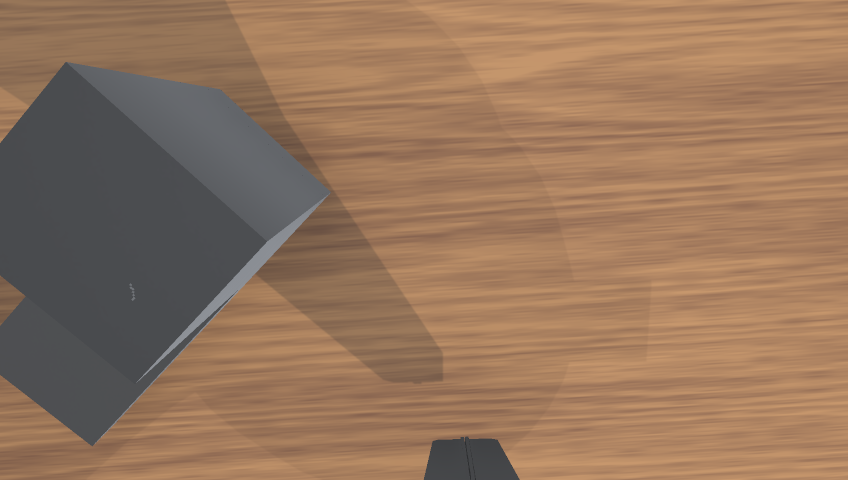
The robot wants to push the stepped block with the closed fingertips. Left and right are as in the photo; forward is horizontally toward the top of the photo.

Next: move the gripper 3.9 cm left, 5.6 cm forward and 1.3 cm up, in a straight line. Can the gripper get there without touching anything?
No

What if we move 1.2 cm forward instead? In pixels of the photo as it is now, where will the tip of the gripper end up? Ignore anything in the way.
[465, 406]

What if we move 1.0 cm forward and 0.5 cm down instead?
[463, 402]
